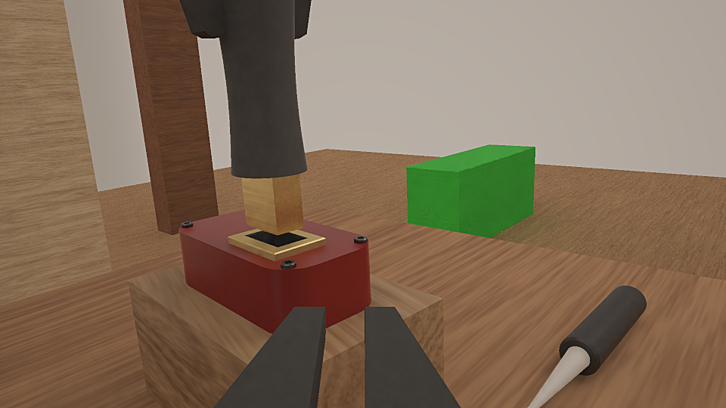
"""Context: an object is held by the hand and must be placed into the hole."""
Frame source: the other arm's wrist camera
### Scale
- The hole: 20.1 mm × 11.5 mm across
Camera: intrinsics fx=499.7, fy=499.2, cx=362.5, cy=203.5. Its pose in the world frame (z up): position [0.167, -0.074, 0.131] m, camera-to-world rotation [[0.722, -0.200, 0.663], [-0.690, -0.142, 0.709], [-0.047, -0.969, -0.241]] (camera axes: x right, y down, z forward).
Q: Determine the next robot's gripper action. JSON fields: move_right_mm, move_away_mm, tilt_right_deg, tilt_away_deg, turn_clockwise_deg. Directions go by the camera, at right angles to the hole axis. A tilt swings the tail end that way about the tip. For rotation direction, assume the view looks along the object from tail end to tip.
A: {"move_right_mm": 0.0, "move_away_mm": 0.0, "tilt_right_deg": 0, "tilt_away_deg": 0, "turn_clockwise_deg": 0}

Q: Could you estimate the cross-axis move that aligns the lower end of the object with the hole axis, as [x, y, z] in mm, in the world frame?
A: [0.0, 0.0, 0.0]

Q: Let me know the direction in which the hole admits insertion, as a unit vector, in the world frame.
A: [0.00, 0.00, -1.00]

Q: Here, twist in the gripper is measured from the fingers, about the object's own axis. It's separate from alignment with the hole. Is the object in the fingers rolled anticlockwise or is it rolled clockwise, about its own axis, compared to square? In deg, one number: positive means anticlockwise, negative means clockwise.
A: 0

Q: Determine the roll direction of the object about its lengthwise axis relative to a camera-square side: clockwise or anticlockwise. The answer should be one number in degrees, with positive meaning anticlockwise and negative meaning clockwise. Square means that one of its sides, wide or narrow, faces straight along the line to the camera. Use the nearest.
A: 33

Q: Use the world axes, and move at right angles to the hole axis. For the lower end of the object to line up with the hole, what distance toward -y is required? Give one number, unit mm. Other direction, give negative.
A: 0

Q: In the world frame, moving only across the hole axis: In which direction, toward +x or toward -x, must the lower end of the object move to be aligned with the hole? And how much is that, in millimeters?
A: 0 mm
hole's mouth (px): (275, 236)
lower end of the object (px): (274, 226)
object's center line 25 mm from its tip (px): (268, 156)
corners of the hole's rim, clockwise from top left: (246, 235), (273, 228), (305, 238), (278, 246)
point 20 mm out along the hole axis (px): (270, 181)
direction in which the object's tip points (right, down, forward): [0.05, 0.97, 0.24]
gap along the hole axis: 4 mm
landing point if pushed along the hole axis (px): (275, 236)
